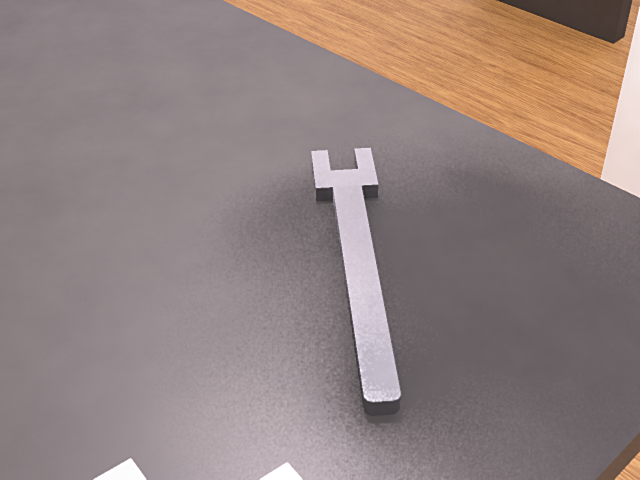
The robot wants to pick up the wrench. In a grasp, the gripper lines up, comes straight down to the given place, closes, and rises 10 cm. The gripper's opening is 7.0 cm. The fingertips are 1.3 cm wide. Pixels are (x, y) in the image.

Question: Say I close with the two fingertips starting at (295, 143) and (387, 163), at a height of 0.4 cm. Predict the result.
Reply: It slips out as the fingers close.
